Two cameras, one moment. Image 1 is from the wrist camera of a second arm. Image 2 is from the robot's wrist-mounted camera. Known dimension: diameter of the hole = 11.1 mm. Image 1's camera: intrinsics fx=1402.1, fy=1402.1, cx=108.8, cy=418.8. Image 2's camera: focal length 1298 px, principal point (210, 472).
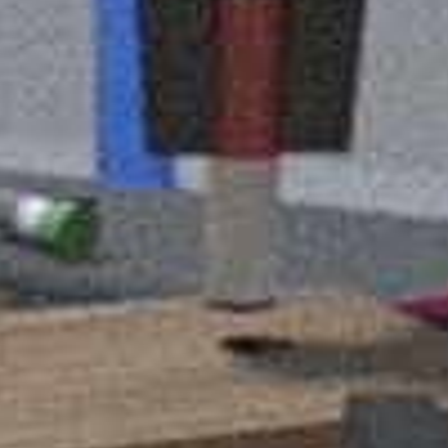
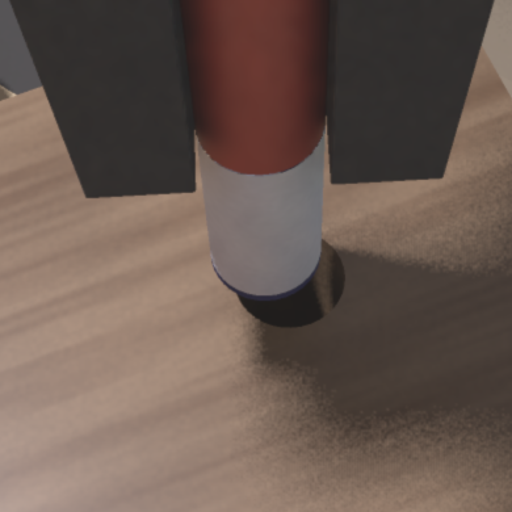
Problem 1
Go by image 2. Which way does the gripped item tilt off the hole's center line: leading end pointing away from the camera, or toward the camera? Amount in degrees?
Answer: away, 1°
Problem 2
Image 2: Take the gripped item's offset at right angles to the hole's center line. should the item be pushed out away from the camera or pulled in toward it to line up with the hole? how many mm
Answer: pushed out away from the camera, 0.6 mm
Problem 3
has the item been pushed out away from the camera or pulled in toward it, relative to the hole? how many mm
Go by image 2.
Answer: pulled in toward the camera, 0.6 mm
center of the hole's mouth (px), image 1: (255, 344)
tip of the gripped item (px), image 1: (240, 304)
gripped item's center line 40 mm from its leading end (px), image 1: (246, 16)
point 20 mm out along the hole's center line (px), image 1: (258, 207)
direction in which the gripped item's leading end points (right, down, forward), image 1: [0.01, 0.95, 0.32]
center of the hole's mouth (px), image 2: (289, 278)
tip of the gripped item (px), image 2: (265, 253)
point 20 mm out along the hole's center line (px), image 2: (288, 163)
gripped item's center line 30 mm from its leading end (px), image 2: (257, 50)
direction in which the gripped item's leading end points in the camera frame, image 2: [0.06, 0.34, 0.94]
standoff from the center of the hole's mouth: 6.1 mm
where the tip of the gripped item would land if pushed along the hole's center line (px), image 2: (267, 284)
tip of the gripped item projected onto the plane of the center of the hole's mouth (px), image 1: (240, 345)
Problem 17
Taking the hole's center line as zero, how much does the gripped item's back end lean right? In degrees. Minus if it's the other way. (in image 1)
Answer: 0
